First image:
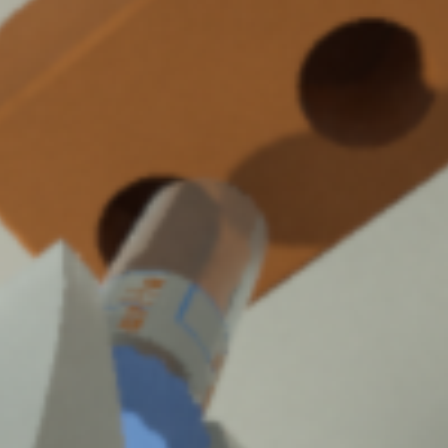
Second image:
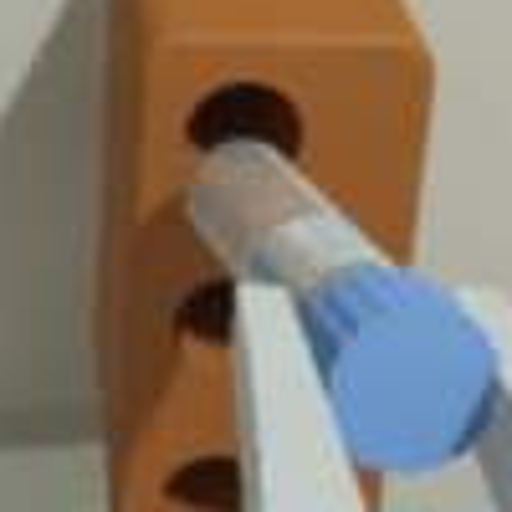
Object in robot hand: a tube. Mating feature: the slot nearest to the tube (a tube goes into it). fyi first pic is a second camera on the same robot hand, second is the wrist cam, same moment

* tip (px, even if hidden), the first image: (205, 233)
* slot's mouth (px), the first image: (161, 235)
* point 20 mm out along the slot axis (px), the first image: (169, 304)
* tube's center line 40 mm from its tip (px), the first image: (128, 389)
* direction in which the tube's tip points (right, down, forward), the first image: [0.33, -0.33, 0.88]
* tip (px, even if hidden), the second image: (237, 191)
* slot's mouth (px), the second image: (243, 135)
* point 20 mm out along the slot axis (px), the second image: (265, 213)
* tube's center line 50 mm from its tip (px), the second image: (381, 353)
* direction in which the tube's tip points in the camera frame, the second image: [-0.12, -0.26, 0.96]
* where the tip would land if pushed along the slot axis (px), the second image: (232, 170)
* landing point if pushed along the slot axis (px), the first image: (202, 216)
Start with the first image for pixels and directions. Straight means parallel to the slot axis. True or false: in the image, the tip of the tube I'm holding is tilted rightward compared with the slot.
True
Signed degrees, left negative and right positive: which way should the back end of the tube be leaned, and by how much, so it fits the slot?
+12.7°
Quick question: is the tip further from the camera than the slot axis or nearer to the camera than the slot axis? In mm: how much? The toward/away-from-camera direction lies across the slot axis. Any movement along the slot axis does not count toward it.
nearer, 1.6 mm
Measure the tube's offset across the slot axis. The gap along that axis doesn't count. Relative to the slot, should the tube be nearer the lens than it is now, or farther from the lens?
Farther
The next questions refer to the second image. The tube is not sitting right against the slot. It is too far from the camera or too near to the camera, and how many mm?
Too far from the camera, by 4.4 mm.
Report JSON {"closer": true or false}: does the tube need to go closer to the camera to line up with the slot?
{"closer": true}
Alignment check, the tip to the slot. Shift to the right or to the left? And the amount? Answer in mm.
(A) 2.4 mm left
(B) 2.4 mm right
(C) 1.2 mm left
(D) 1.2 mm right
B
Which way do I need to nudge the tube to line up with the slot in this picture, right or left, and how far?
Right, 2.4 mm
